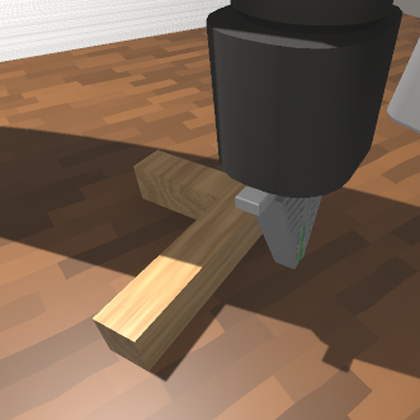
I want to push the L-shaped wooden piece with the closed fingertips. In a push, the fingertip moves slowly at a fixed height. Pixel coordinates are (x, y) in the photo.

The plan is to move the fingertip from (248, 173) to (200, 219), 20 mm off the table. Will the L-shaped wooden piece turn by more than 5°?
No
